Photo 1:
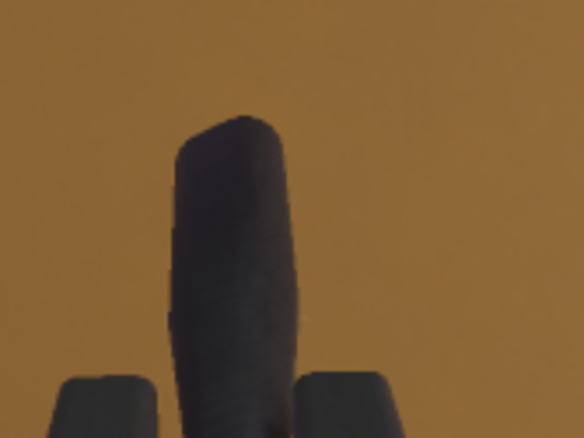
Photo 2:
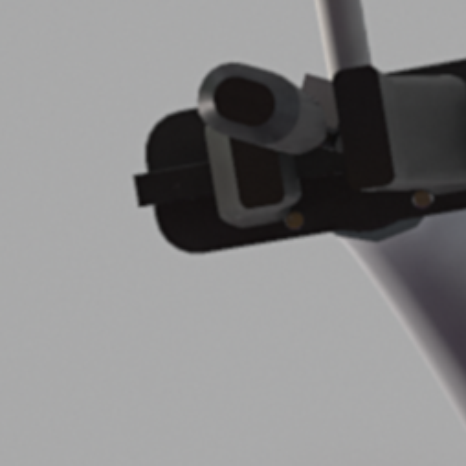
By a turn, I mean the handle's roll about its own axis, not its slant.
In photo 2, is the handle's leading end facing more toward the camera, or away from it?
toward
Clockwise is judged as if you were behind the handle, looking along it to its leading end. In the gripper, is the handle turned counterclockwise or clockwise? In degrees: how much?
counterclockwise, 26°
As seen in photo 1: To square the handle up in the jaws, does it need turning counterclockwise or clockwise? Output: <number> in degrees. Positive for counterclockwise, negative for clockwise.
-26
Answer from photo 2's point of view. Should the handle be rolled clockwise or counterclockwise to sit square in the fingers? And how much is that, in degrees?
counterclockwise, 26°
